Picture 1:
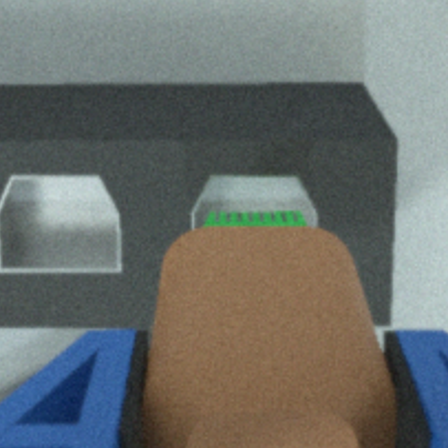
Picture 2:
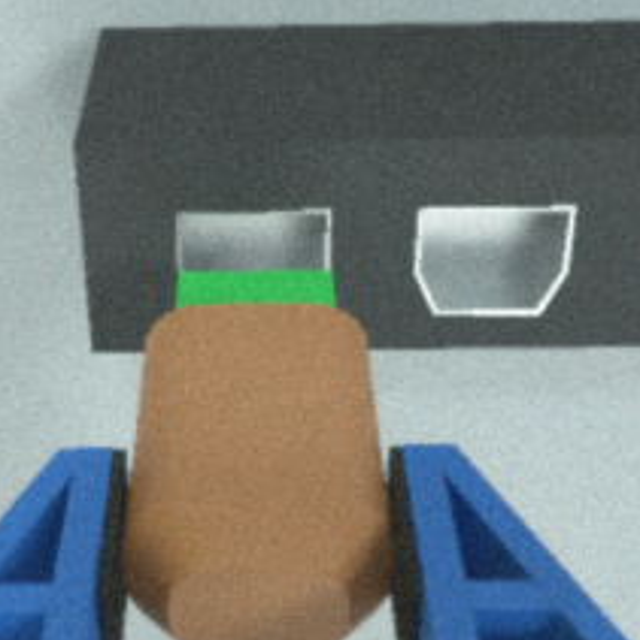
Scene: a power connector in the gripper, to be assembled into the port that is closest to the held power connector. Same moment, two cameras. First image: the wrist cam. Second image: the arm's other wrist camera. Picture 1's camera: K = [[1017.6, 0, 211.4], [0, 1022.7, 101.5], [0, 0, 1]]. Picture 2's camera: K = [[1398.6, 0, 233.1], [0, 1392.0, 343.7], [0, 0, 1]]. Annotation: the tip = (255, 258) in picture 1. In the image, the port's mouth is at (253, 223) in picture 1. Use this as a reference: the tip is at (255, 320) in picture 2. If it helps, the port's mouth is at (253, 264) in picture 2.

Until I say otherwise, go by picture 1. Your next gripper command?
It's lined up and straight, so guide it straight in.

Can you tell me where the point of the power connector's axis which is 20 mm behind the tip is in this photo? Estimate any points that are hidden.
(261, 328)

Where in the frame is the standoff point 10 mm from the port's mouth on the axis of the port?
(256, 250)

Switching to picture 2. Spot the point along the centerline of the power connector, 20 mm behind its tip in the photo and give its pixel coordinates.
(257, 429)

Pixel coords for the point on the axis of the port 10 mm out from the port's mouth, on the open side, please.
(253, 309)

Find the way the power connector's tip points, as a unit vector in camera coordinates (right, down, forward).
[0.01, -0.55, 0.84]

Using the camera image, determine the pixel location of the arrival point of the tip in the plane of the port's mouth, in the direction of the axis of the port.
(255, 264)

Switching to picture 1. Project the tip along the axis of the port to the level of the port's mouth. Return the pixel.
(252, 224)
